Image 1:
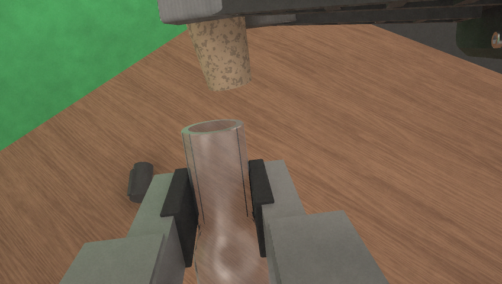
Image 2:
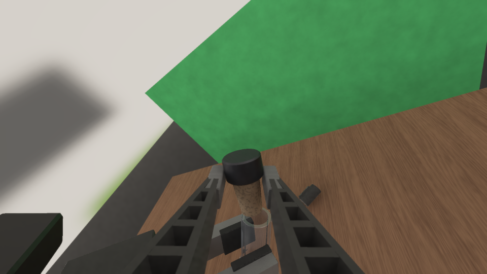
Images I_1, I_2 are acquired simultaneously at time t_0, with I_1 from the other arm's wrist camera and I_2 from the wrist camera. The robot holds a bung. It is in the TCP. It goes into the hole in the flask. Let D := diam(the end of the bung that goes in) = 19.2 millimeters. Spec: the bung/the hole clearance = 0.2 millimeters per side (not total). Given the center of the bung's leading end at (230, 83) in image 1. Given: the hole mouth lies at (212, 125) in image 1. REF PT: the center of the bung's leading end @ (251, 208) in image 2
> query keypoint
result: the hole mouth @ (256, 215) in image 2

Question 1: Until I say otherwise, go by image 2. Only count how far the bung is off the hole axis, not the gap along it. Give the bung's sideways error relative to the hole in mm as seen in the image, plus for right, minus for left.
-4 mm
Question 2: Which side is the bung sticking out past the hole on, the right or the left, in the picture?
left
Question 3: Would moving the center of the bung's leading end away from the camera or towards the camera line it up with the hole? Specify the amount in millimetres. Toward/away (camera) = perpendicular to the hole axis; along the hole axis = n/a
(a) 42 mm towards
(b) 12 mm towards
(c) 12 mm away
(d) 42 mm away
c
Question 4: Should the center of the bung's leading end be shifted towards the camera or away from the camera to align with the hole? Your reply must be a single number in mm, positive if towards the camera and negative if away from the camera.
-12
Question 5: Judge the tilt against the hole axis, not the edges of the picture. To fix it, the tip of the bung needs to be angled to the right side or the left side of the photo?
It needs to be angled to the left side.
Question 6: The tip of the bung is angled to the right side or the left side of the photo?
It is angled to the right side.
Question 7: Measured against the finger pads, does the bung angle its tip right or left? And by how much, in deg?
Right, 11°
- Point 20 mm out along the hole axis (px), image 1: (205, 75)
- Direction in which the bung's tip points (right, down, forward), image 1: [0.19, 0.88, 0.43]
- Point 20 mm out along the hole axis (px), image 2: (257, 194)
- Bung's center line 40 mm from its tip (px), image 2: (241, 158)
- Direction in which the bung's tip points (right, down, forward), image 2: [0.18, 0.95, 0.24]
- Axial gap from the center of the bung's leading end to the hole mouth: 17 mm
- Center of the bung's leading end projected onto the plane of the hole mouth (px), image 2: (251, 227)
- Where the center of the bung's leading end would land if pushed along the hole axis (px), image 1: (235, 128)
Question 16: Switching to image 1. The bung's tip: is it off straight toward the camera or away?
Away, by 9°.
